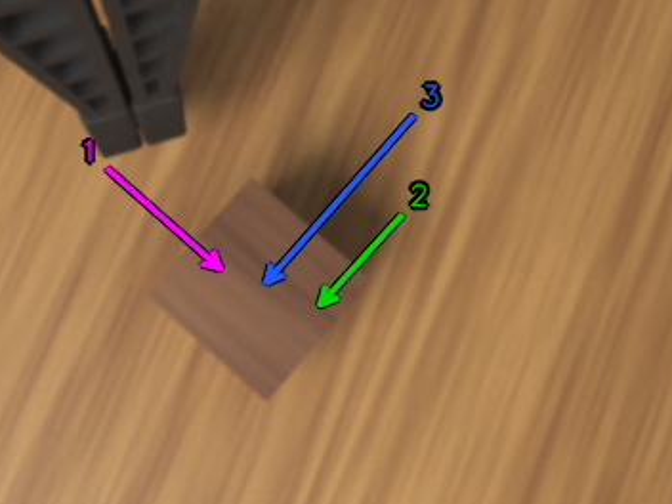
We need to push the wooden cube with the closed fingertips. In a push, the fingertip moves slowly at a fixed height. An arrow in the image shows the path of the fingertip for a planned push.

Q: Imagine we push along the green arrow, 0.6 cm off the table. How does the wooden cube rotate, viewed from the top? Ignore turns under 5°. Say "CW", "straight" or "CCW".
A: CW
